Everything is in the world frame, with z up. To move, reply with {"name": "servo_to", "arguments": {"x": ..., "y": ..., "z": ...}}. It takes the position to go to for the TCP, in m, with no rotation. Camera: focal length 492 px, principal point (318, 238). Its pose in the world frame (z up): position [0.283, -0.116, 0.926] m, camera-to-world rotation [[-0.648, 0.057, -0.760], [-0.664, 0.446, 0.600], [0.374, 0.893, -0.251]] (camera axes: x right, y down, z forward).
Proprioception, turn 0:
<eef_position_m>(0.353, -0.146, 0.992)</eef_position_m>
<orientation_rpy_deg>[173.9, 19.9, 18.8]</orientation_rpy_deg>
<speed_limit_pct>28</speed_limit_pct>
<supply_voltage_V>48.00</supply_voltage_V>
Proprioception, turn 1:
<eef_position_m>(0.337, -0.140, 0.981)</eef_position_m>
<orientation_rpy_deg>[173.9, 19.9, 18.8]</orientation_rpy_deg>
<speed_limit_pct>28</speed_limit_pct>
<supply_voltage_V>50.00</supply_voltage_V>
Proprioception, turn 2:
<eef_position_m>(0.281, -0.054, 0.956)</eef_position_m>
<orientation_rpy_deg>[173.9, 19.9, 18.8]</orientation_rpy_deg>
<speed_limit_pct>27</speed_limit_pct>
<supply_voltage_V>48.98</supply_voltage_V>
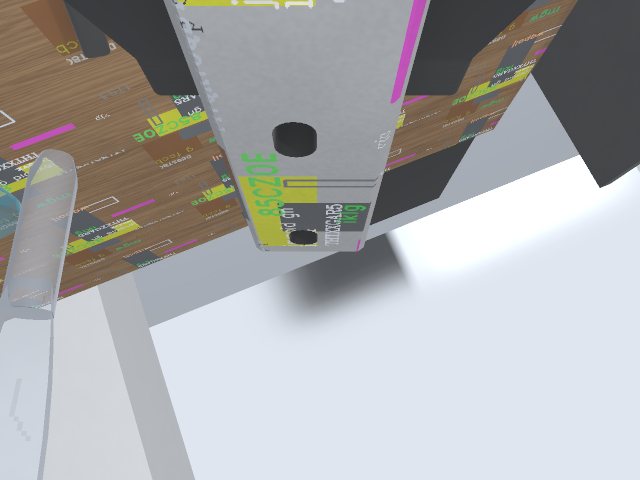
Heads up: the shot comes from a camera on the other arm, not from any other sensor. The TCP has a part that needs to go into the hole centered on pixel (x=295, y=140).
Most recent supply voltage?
48.98 V
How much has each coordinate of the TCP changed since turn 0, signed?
(-0.072, 0.092, -0.036)
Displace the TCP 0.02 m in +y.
{"name": "servo_to", "arguments": {"x": 0.281, "y": -0.034, "z": 0.956}}
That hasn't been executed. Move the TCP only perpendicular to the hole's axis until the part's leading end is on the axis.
{"name": "servo_to", "arguments": {"x": 0.260, "y": -0.067, "z": 0.966}}
